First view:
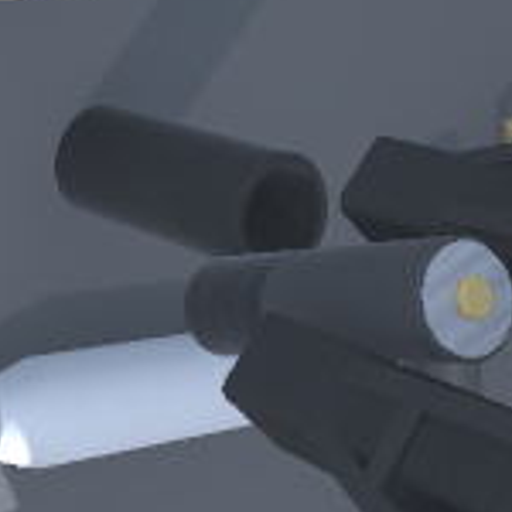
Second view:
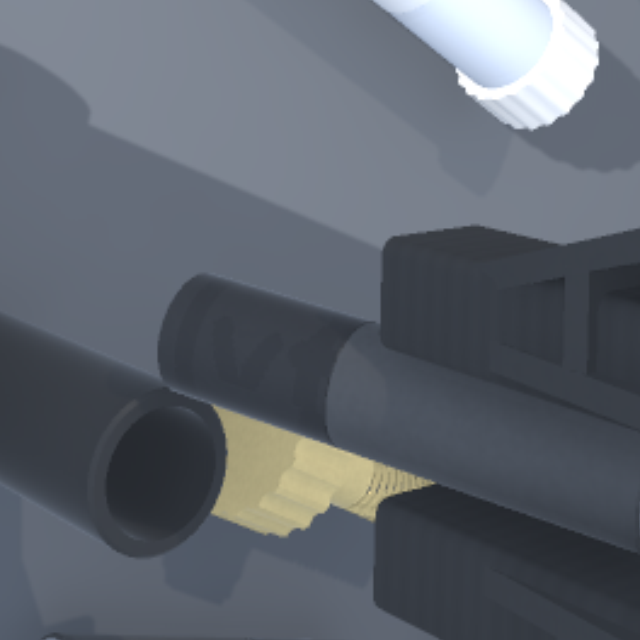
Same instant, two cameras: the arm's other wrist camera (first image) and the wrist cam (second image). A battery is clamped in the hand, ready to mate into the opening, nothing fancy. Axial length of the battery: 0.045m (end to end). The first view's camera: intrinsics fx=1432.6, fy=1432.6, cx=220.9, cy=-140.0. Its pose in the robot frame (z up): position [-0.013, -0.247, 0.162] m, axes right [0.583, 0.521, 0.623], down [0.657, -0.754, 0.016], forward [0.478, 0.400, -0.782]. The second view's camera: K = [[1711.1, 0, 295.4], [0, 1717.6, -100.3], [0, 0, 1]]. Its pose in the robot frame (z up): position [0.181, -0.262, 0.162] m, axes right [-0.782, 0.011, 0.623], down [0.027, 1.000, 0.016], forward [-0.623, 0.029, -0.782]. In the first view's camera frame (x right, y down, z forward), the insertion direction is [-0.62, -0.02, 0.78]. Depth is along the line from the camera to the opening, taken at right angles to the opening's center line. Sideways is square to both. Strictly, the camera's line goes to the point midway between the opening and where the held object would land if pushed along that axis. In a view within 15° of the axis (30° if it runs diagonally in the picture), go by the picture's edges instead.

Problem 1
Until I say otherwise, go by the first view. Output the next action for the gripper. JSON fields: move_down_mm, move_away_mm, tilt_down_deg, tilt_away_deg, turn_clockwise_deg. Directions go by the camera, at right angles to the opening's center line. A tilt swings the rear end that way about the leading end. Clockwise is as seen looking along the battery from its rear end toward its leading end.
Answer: {"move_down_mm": -11.4, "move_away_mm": 5.6, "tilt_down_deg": 12, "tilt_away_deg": 16, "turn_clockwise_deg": 0}
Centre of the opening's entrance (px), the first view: (283, 216)
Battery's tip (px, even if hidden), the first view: (225, 306)
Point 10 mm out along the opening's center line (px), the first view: (342, 235)
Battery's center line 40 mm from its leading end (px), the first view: (441, 299)
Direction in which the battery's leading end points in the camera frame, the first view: [-0.47, 0.28, 0.84]
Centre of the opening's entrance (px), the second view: (162, 473)
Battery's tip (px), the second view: (191, 331)
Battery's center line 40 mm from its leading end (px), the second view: (617, 468)
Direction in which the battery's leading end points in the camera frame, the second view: [-0.83, -0.12, 0.54]
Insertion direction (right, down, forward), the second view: [-0.62, -0.02, 0.78]
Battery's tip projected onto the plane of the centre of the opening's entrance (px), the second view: (179, 326)
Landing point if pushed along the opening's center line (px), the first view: (215, 302)
